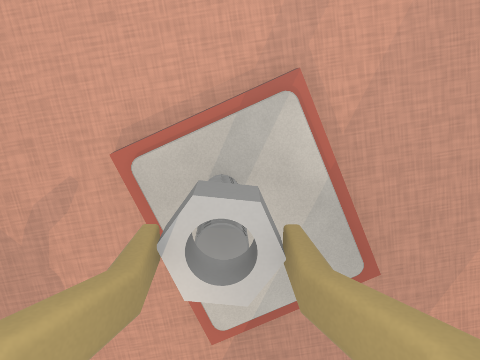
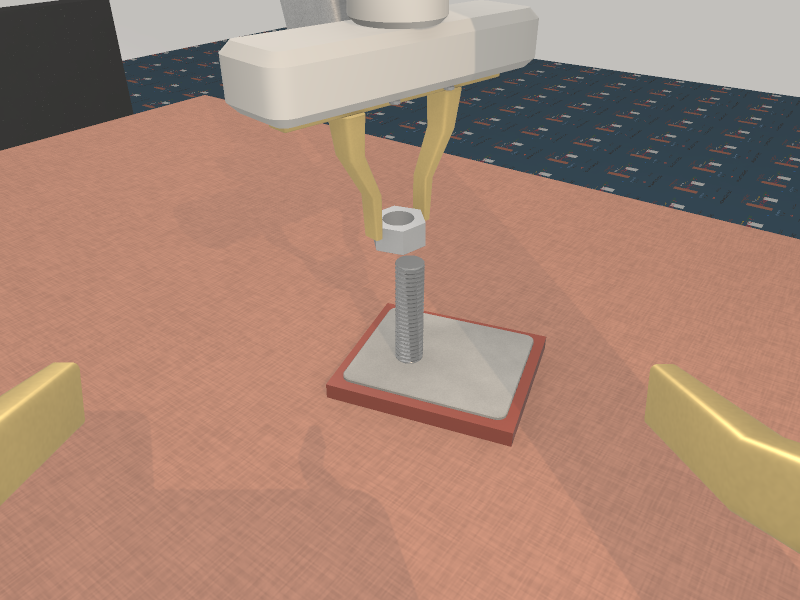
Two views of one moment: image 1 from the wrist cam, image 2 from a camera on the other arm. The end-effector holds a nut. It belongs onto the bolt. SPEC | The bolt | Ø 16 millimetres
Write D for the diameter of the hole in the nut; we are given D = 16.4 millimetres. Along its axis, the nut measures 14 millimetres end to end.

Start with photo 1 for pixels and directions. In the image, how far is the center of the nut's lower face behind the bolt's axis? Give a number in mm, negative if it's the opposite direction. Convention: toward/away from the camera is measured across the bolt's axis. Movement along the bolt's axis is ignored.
-8.7
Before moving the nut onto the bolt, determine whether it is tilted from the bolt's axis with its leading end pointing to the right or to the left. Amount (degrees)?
Right, 2°
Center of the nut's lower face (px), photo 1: (223, 230)
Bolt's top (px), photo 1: (221, 248)
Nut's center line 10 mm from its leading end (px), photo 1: (221, 246)
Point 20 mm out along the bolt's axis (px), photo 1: (221, 283)
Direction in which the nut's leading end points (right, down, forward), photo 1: [0.00, -0.24, 0.97]
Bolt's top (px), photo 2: (409, 261)
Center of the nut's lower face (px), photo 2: (398, 241)
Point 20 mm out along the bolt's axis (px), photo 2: (410, 227)
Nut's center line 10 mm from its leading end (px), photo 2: (398, 224)
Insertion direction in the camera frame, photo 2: [0.00, 0.85, 0.52]
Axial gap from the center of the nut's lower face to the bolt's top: 8.5 mm
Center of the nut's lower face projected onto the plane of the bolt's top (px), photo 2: (399, 255)
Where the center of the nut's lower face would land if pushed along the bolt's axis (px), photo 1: (223, 219)
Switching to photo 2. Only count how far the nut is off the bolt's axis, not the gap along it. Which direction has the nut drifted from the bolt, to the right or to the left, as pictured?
It has drifted to the left.
